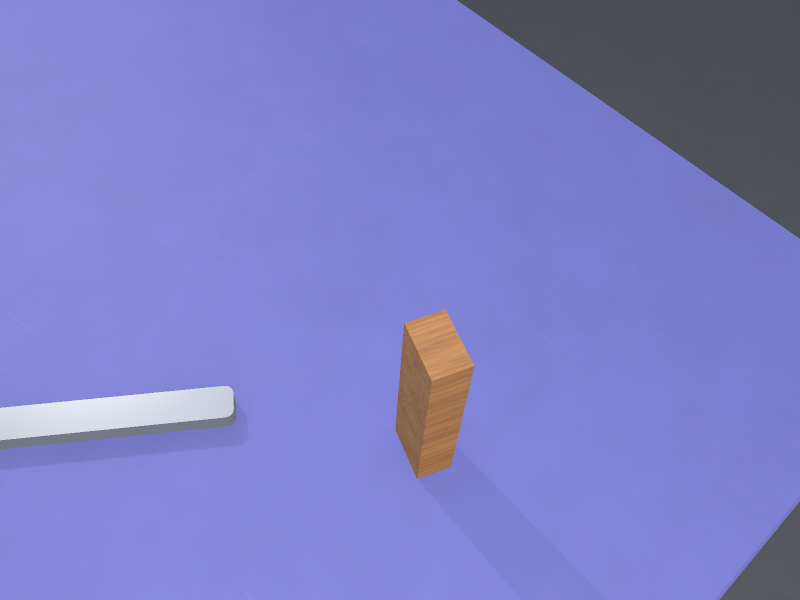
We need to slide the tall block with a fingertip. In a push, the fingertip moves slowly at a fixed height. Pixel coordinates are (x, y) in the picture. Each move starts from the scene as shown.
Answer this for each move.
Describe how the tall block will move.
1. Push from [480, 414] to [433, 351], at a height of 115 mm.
It starts to tip over.
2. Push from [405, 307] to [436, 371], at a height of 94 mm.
It starts to tip over.
